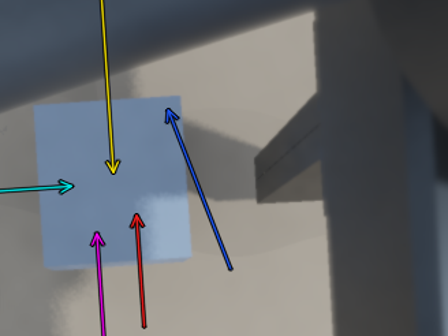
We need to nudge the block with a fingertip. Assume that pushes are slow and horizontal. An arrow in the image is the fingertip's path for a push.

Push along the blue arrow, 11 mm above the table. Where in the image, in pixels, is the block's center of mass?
(113, 188)

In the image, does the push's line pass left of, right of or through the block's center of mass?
Right of it

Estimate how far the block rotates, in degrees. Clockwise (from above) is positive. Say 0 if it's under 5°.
-12
